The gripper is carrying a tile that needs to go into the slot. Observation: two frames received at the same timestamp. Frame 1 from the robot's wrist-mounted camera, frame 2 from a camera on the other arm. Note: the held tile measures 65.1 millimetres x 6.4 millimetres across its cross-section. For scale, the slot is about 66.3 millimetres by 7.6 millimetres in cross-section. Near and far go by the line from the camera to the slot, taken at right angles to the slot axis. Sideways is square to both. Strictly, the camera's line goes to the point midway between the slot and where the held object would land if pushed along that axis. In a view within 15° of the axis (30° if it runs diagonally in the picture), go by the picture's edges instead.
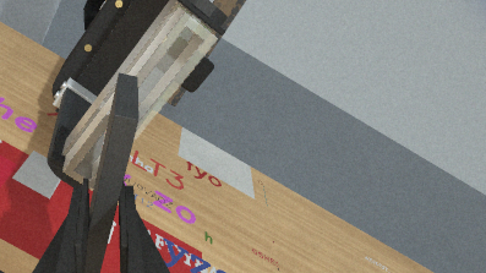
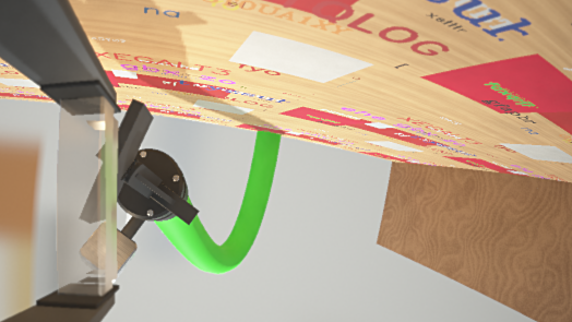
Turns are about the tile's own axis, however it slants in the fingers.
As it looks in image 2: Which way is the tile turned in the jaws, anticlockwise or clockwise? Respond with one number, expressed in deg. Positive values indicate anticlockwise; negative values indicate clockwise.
12

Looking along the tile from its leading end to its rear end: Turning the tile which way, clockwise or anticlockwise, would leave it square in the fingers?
clockwise

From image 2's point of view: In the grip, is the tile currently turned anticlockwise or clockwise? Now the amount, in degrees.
anticlockwise, 12°

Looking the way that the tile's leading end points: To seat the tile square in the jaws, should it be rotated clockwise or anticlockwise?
anticlockwise
